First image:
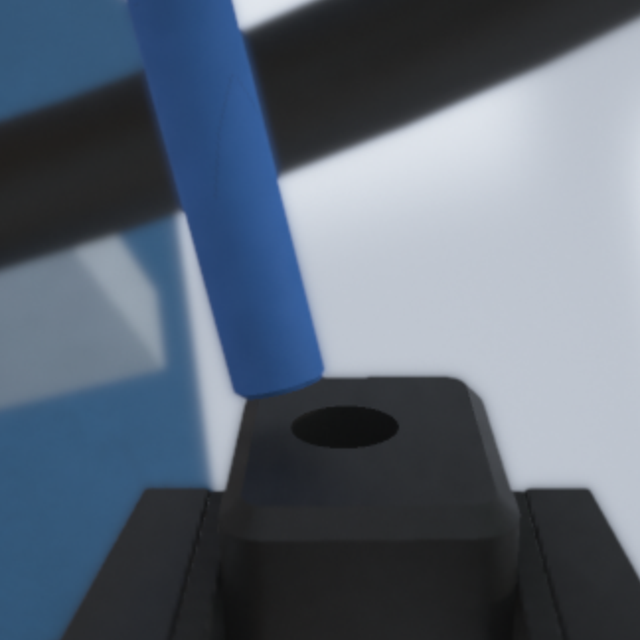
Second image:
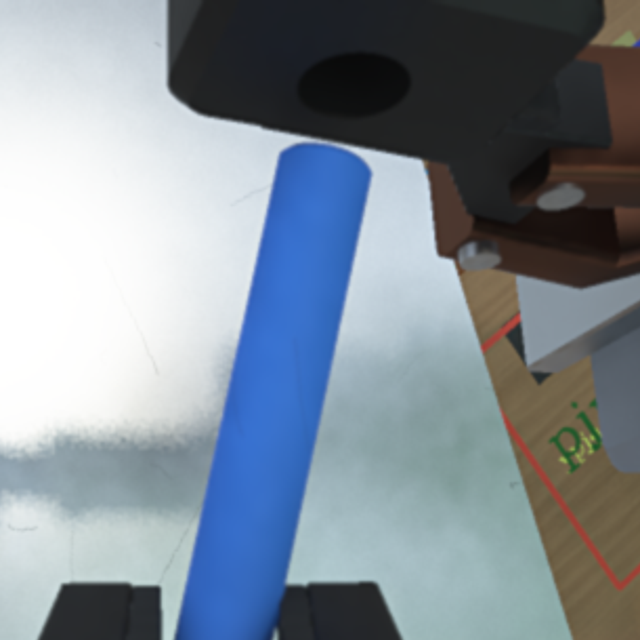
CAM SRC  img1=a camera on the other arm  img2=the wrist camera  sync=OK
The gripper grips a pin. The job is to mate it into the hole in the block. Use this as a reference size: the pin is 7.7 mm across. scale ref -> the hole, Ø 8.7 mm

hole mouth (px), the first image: (344, 426)
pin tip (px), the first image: (280, 386)
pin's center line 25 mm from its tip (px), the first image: (196, 64)
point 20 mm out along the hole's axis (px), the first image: (342, 175)
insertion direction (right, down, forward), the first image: [0.00, 0.92, 0.40]
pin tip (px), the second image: (326, 160)
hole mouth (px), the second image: (353, 87)
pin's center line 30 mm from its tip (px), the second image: (247, 528)
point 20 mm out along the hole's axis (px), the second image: (362, 333)
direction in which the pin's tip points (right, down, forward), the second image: [0.21, -0.98, 0.06]
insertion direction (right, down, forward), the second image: [0.00, -0.97, 0.23]
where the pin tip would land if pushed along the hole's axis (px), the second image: (325, 121)
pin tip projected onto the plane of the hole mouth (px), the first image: (282, 425)
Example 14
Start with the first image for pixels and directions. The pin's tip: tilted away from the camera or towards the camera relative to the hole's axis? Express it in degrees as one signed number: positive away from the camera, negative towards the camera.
-9
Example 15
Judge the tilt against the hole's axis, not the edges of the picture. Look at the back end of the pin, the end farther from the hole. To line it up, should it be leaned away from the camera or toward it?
Toward it
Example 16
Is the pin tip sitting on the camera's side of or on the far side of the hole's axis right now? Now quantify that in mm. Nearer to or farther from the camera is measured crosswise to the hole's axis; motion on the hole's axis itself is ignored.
far side, 0.4 mm
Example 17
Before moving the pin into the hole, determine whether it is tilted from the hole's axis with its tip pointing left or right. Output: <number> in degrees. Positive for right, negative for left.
+13
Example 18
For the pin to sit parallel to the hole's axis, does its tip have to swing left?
yes
